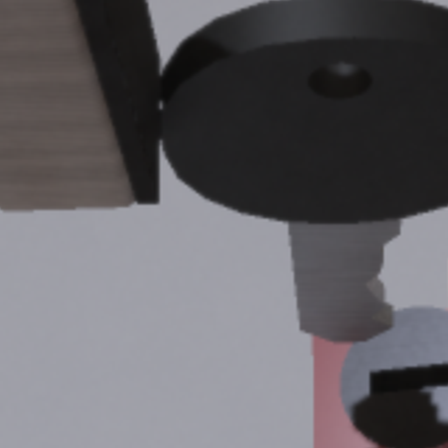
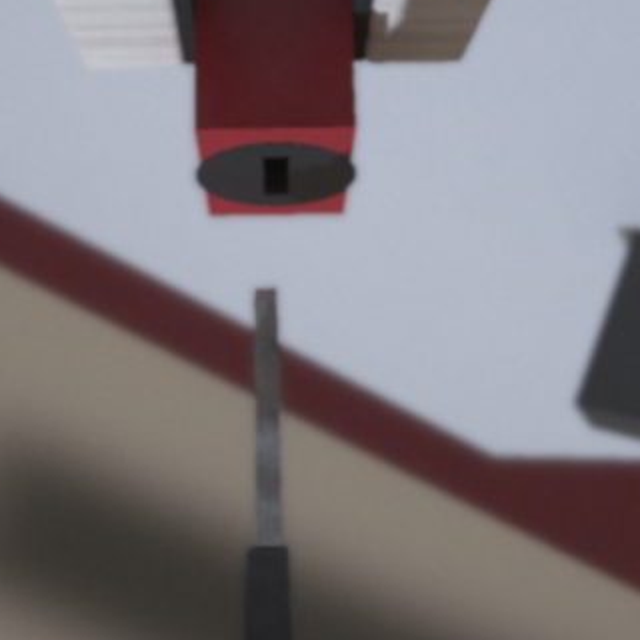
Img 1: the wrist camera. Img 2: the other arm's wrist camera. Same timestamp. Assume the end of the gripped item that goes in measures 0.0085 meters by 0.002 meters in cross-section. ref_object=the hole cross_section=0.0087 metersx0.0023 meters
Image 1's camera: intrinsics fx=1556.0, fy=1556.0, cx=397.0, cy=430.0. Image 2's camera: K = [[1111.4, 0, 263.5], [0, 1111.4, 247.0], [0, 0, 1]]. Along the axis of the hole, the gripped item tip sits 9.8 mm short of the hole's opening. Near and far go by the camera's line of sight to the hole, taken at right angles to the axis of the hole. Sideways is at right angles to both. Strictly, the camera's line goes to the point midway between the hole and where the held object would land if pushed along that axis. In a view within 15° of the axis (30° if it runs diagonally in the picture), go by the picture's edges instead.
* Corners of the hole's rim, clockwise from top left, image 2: [262, 156], [289, 155], [288, 194], [263, 194]
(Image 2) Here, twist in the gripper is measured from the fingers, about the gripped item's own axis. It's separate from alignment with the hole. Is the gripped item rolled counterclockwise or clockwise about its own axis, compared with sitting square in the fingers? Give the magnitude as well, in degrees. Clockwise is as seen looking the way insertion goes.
0 degrees
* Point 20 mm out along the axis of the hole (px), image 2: [279, 398]
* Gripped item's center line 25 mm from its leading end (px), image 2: [270, 575]
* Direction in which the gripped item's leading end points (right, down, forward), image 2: [-0.01, -0.85, 0.53]
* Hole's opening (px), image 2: [275, 176]
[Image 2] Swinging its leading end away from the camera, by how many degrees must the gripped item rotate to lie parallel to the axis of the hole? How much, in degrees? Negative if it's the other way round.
-13
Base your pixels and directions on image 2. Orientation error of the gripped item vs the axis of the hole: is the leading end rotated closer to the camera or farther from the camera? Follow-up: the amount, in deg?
Farther, 13 degrees
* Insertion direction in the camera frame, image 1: [0.21, 0.33, 0.92]
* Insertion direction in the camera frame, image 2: [-0.01, -0.94, 0.33]
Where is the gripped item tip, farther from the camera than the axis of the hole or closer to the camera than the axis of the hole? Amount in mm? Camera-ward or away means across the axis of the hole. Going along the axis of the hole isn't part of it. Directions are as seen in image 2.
Farther, 4 mm
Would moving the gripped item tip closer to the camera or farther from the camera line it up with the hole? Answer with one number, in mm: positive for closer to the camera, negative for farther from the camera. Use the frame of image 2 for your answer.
4
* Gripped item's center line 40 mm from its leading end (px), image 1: [340, 82]
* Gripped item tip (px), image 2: [266, 294]
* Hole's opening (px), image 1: [415, 378]
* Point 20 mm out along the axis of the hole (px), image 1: [366, 289]
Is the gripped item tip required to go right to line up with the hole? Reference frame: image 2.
Yes
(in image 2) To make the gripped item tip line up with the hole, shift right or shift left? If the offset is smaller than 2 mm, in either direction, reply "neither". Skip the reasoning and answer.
neither
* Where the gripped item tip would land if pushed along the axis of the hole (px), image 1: [374, 372]
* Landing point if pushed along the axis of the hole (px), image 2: [265, 192]
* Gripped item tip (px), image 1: [349, 331]
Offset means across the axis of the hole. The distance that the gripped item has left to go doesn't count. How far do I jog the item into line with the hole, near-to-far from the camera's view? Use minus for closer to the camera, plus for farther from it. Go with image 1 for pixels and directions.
-3 mm
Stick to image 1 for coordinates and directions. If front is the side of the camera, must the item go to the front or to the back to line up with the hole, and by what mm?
To the front, 3 mm.
